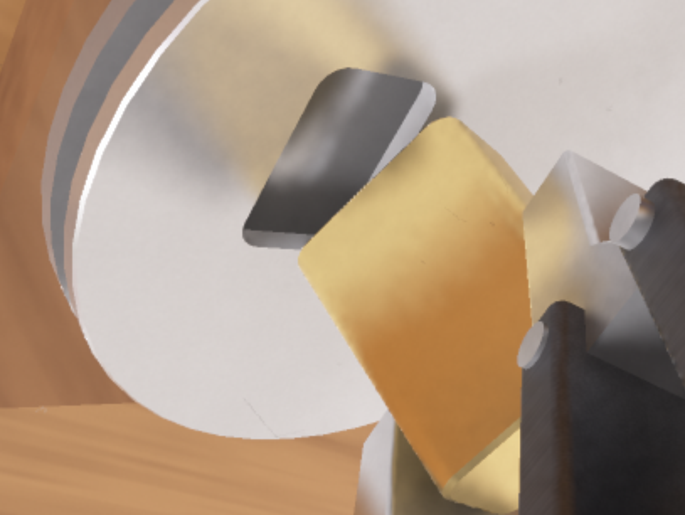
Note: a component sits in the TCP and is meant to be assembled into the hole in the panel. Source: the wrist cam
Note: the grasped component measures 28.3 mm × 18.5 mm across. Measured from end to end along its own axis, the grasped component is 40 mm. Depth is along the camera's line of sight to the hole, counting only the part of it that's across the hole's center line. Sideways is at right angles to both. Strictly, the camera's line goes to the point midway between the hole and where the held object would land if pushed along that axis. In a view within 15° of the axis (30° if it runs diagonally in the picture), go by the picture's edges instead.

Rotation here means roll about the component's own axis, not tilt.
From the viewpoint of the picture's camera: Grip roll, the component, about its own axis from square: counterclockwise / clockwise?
clockwise
